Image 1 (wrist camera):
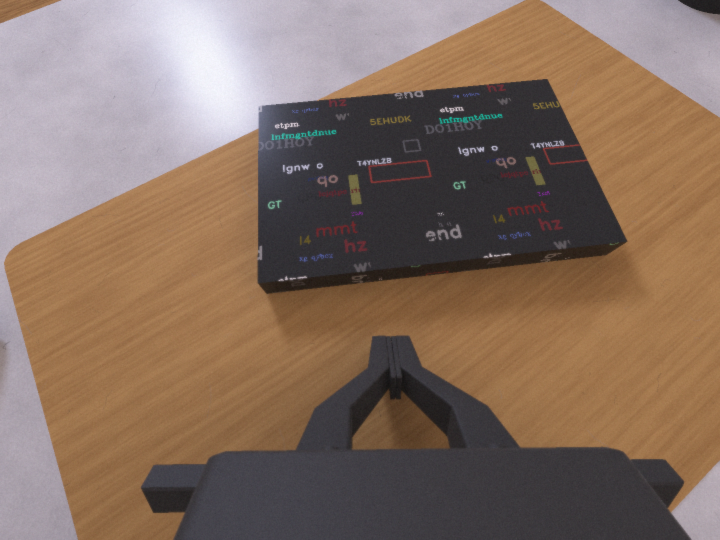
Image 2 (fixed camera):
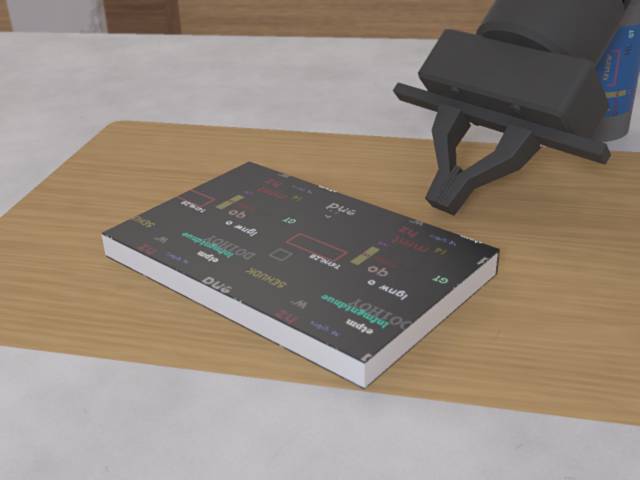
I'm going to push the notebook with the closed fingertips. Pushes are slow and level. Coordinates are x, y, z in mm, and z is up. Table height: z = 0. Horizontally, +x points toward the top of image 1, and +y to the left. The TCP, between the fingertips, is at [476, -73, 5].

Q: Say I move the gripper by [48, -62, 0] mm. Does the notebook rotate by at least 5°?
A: Yes

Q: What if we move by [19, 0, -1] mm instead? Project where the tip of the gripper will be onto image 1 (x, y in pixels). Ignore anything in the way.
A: [388, 296]

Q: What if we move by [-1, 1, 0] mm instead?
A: [387, 348]
